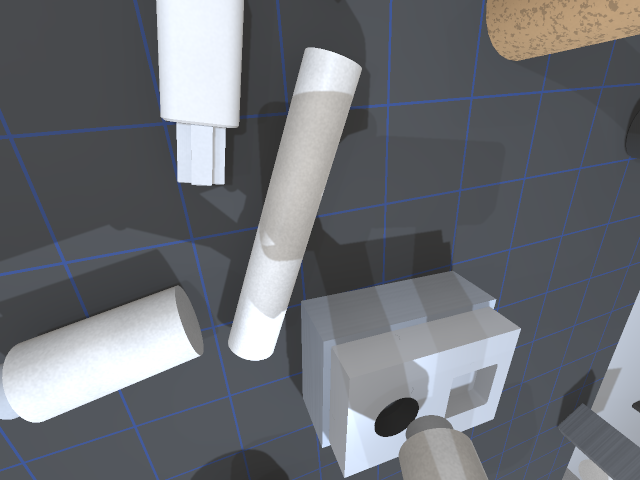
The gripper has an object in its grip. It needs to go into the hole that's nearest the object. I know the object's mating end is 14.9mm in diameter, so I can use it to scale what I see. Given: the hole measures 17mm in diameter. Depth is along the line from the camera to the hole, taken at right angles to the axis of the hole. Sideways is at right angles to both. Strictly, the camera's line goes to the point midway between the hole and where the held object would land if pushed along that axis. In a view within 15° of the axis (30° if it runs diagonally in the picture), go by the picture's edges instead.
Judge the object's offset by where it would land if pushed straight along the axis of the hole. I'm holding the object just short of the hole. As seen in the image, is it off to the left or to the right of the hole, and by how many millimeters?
To the right, 6.0 mm
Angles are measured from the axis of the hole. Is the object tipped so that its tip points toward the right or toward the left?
Its tip points toward the right.
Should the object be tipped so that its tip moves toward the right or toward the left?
Its tip should move toward the left.
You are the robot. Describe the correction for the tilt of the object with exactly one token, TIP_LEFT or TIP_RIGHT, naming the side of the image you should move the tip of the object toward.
TIP_LEFT
